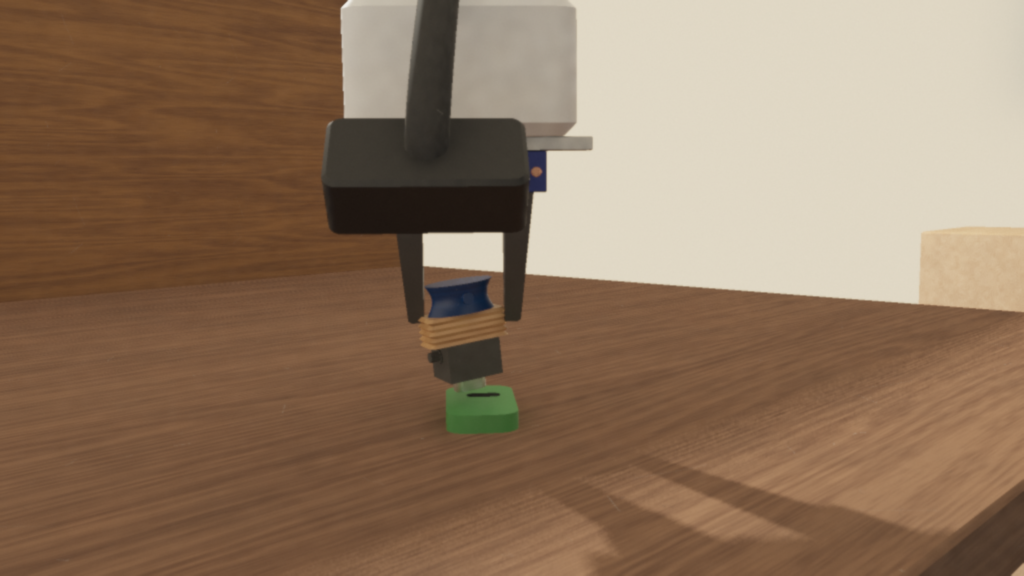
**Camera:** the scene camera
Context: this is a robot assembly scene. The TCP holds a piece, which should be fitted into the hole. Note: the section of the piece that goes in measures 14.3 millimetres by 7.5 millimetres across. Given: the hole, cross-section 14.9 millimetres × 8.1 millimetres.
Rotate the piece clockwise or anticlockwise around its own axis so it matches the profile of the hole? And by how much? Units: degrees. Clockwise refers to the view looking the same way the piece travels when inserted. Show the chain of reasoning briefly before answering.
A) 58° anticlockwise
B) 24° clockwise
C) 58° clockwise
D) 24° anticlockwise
Across its tip, its midline runs from [455, 391] to [483, 385]
Matched to the hole, that would run from [454, 390] to [485, 386]
So it's rolled about 24° anticlockwise
Final answer: B
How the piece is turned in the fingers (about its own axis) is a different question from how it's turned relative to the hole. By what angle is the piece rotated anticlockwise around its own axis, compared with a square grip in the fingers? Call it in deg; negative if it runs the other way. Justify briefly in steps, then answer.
Across its tip, its midline runs from [455, 391] to [483, 385]
Square in the fingers, that would run from [454, 390] to [485, 386]
So it's rolled about 24° anticlockwise
Final answer: +24
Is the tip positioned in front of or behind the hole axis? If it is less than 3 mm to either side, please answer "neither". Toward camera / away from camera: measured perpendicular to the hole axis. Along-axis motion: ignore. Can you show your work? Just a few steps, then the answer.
Tip at [469, 388], hole at [483, 394]
Gap along the axis ≈ 4.2 mm
Pushed straight in, it lands at [470, 397]
Its miss has a component of 2.7 px toward the viewer
Scale that way ≈ 0.51 px/mm
Offset = 2.7 / 0.51 = 5.3 mm
Final answer: In front
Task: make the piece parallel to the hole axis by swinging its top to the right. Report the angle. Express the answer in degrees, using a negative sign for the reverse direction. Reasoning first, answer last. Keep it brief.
Tip at [469, 388]
30 mm back along its center line: [462, 321]
If it were straight, that would be at [468, 320]
The difference has a component of 6.1 px to the left
At about 2.31 px/mm, that's 6.1 / 2.31 = 2.6 mm
Its top leans asin(2.6 / 30) = 5° that way, so its tip points to the right
Final answer: +5
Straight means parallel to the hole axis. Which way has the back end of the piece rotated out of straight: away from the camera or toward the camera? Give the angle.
Toward the camera, 3°
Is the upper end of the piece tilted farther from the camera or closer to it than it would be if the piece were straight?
closer
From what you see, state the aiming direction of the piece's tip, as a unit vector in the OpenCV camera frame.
[0.10, 0.98, 0.16]
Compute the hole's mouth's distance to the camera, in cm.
41.5 cm
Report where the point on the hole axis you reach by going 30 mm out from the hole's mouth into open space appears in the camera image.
[482, 328]
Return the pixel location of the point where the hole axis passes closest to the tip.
[483, 385]
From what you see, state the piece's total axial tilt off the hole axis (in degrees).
6
